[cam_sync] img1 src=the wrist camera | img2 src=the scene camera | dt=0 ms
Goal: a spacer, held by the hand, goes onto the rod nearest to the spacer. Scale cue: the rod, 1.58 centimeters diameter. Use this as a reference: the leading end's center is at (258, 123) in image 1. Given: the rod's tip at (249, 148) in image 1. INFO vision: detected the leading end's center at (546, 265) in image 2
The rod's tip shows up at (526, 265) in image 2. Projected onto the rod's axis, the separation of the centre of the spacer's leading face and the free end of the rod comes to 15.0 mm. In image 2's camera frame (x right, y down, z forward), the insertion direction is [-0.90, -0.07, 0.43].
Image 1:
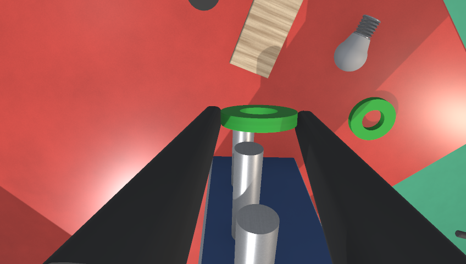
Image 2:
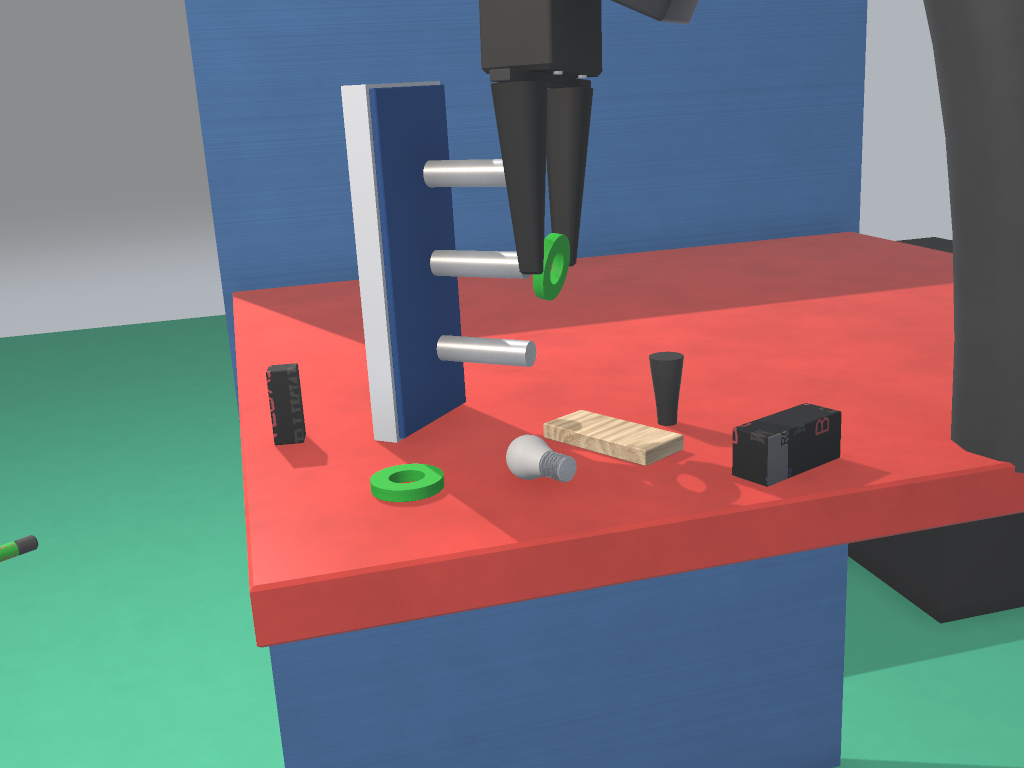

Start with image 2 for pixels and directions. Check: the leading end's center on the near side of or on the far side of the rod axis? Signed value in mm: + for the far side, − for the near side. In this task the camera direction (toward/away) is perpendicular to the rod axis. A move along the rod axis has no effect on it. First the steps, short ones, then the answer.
Image 2: leading end at (546, 265), rod at (526, 265)
Image 1: leading end at (258, 123), rod at (249, 148)
Let g be the gap along the axis, d the offset away from image 2's camera, and s the offset downward in image 2
s ≈ -0.2 mm
In image 2 it looks 11.7 mm out along the axis: 0.9 g + 0.43 d = 11.7
In image 1 it looks 4.1 mm across the axis (right is positive): -1.0 d + 0.1 s = 4.1
Solving: g = 15.0 mm, d = -4.1 mm
Final answer: -4.1
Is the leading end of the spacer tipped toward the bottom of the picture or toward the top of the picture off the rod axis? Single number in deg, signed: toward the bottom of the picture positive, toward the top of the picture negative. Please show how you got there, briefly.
Leading end at (546, 265)
10 mm back along its center line: (562, 269)
If it were straight, that would be at (562, 266)
The difference has a component of 3.1 px toward the bottom of the picture
At about 1.75 px/mm, that's 3.1 / 1.75 = 1.8 mm
Its back end leans asin(1.8 / 10) = 10° that way, so its leading end points toward the top of the picture
Final answer: -10
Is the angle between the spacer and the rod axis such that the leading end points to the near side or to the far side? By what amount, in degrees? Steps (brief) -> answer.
Leading end at (546, 265)
10 mm back along its center line: (562, 269)
If it were straight, that would be at (562, 266)
The difference has a component of 0.4 px to the far side
At about 0.7 px/mm, that's 0.4 / 0.7 = 0.6 mm
Its back end leans asin(0.6 / 10) = 3° that way, so its leading end points to the near side
Final answer: Near side, 3°
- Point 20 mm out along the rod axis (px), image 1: (251, 113)
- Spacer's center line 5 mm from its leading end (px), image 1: (258, 113)
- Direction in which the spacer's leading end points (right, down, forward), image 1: [0.00, 0.97, 0.25]
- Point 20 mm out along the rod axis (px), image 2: (557, 266)
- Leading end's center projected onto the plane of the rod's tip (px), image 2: (523, 265)
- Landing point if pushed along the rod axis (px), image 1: (256, 149)
